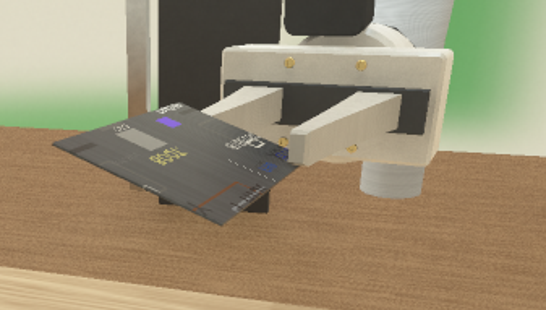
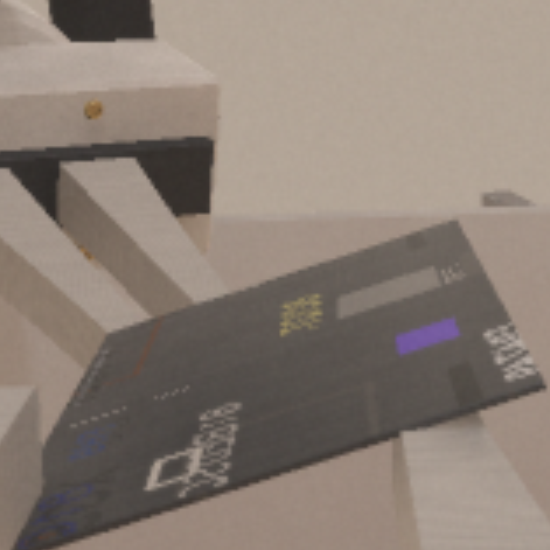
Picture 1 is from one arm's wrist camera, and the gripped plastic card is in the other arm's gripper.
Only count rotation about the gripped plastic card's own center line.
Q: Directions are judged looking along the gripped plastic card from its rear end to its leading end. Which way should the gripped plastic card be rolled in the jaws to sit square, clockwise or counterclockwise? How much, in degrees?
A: 18° clockwise
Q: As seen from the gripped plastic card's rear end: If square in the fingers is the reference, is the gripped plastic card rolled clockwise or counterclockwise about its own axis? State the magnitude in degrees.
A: 18° counterclockwise
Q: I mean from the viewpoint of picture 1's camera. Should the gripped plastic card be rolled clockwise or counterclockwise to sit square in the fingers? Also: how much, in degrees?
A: 18° counterclockwise
